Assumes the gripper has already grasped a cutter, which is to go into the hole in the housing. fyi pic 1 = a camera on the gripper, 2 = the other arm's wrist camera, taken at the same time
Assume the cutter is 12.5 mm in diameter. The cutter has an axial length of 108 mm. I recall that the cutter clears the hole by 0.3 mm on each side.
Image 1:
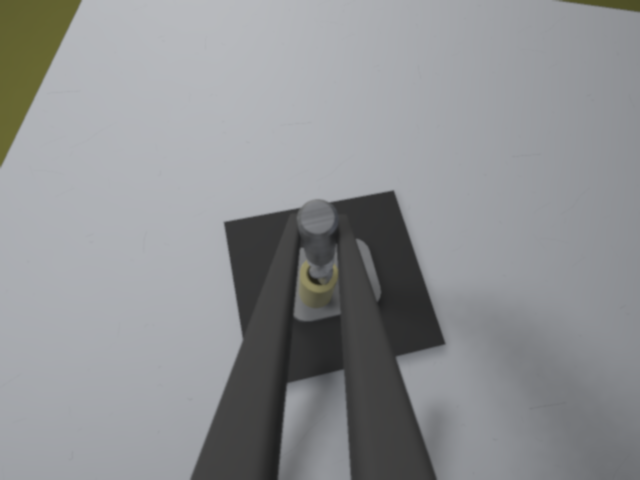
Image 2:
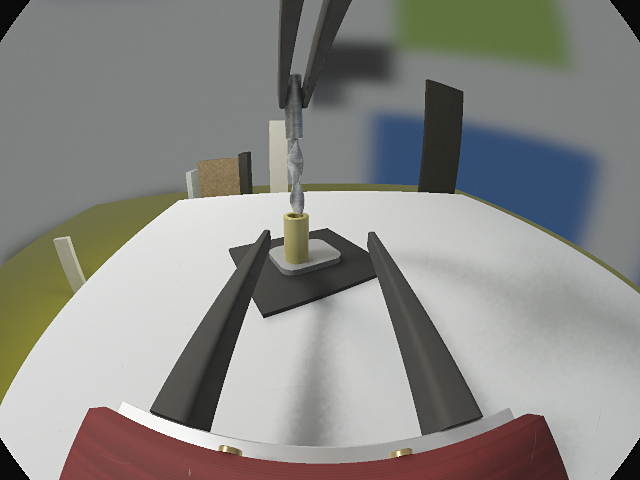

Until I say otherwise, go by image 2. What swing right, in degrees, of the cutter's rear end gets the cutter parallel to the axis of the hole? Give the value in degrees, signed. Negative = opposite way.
2
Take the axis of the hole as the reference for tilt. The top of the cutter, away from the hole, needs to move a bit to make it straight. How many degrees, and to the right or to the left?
2° to the right
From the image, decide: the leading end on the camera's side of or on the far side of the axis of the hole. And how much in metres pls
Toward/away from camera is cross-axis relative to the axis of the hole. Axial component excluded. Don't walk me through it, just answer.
0.0010 m to the camera's side
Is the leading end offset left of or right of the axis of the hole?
Right
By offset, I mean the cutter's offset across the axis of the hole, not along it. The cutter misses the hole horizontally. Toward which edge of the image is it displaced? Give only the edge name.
right
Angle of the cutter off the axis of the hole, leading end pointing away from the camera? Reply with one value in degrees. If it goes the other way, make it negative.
8
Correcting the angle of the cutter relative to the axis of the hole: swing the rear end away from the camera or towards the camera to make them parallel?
Away
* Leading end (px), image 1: [321, 274]
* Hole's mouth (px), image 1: [319, 273]
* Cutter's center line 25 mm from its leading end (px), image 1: [321, 266]
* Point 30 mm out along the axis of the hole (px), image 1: [322, 256]
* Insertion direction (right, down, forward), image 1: [-0.06, 0.38, 0.92]
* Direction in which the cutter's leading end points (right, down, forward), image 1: [0.01, 0.26, 0.97]
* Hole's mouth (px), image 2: [295, 215]
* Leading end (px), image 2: [297, 211]
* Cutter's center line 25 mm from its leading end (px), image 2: [296, 182]
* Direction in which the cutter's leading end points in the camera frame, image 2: [0.01, 0.84, 0.54]
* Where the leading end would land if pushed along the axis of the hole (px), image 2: [297, 215]
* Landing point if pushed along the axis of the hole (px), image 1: [321, 276]
